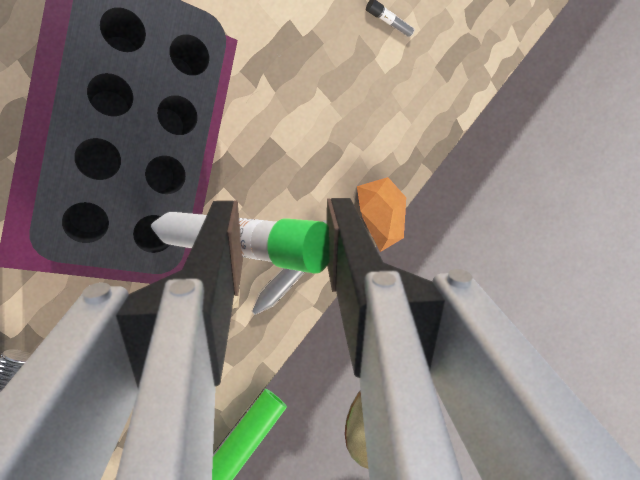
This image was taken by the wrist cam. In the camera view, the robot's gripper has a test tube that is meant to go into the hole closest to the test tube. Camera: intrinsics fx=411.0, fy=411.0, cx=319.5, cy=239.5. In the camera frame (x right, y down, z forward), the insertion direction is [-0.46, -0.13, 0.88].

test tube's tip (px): (154, 225)
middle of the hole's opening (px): (154, 234)
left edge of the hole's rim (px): (133, 235)
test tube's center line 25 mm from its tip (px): (197, 231)
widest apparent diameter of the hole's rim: 41 px
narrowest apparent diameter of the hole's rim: 38 px
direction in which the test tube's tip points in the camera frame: [-0.81, -0.10, 0.57]
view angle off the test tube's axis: 33°
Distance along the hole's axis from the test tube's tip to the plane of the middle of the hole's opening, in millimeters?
Hard to tell when looking along the axis: probably 0 to 6 mm. A side view would help.
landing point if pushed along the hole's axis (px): (153, 225)
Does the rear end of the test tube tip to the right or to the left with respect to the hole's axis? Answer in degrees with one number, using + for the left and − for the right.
-27
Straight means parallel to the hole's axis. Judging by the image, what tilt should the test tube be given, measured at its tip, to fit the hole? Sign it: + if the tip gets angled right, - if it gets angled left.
27°
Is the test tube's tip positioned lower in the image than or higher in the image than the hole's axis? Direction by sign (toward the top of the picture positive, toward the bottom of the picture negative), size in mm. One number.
3.5
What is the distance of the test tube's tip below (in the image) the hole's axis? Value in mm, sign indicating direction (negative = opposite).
-3.5
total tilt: 27°
